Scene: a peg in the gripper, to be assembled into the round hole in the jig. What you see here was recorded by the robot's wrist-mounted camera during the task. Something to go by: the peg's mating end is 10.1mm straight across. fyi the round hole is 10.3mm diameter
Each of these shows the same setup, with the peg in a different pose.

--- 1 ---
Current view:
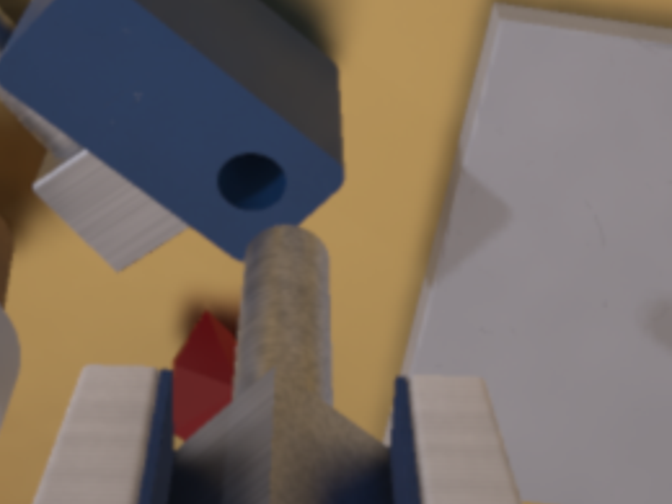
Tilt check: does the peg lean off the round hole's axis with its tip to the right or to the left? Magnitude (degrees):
0 degrees

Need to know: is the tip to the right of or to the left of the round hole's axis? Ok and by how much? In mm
Right, 5.2 mm
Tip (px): (286, 260)
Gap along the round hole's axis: 28.8 mm

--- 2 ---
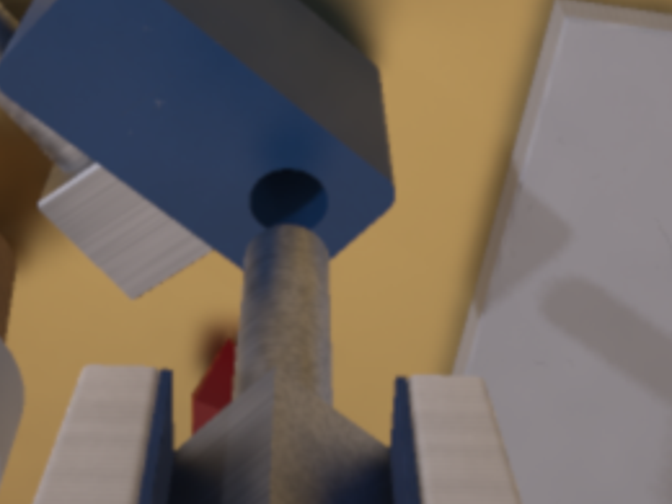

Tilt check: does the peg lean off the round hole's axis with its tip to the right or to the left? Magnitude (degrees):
0 degrees

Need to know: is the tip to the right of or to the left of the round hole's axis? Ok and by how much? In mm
0.0 mm
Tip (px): (286, 260)
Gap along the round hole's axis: 11.5 mm

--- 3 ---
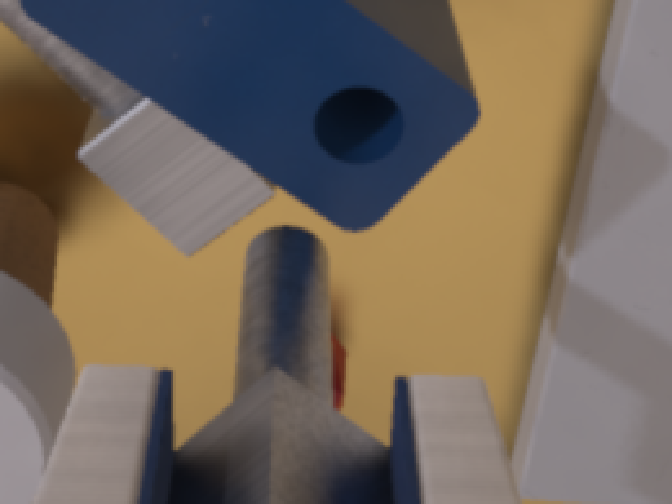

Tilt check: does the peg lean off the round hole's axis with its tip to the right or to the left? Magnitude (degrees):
0 degrees

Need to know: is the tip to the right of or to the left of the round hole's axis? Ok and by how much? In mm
Left, 8.7 mm
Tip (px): (286, 260)
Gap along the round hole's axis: 1.4 mm

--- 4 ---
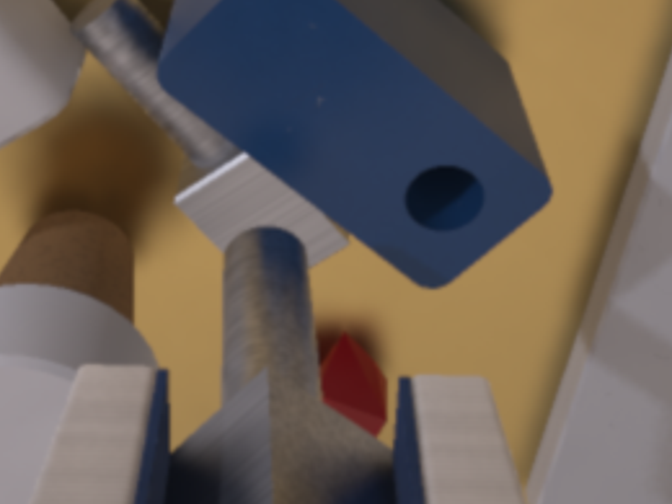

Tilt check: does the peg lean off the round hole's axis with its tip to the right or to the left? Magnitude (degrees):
Left, 4 degrees

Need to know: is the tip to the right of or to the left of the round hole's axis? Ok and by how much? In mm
Left, 22.5 mm
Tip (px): (265, 260)
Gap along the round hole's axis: 11.5 mm

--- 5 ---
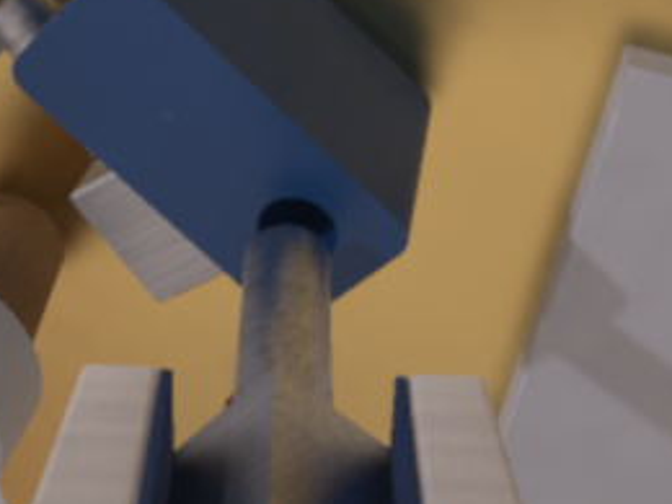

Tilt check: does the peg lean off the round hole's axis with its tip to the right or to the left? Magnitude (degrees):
Left, 11 degrees

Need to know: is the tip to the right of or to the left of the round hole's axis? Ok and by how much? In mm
Left, 0.1 mm
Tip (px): (286, 260)
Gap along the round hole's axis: 5.5 mm

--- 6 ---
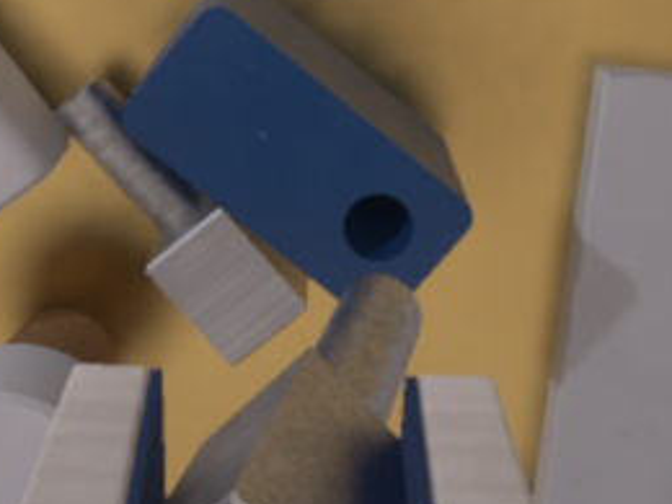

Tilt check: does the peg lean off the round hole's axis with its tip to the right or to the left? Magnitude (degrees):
Right, 16 degrees

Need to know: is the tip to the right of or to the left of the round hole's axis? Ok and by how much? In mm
Left, 1.2 mm
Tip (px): (380, 314)
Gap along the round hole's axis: 27.1 mm

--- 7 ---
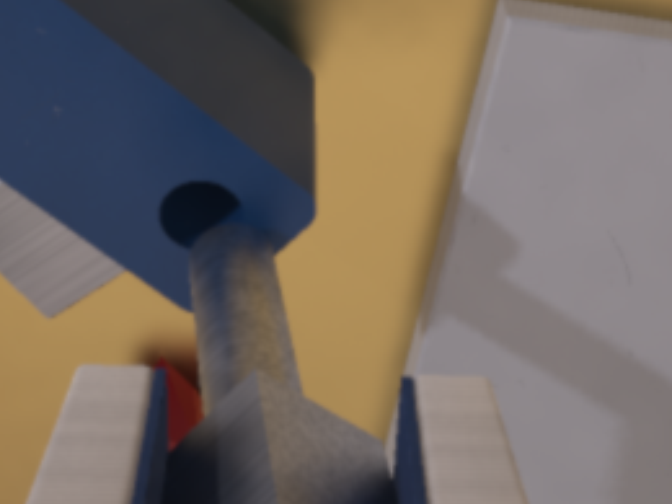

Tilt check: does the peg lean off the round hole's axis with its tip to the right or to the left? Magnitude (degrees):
Left, 10 degrees

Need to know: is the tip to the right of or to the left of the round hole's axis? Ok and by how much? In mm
Right, 4.1 mm
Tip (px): (231, 258)
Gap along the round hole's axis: 2.6 mm

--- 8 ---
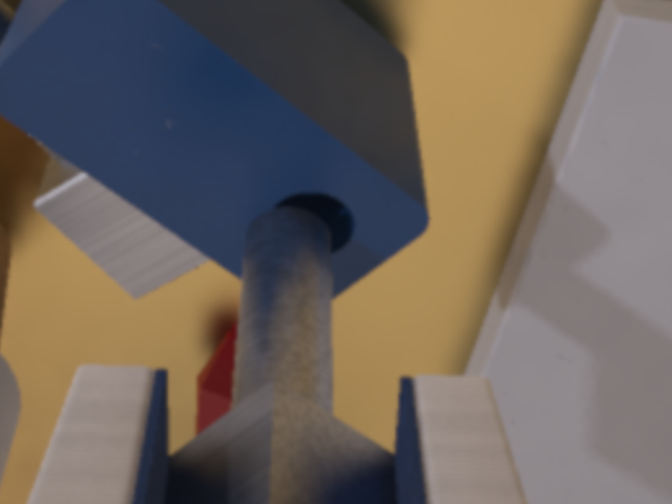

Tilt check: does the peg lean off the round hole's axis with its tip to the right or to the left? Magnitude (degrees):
0 degrees

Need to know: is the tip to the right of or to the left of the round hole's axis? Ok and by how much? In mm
Left, 2.6 mm
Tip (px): (288, 239)
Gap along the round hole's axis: 0.2 mm
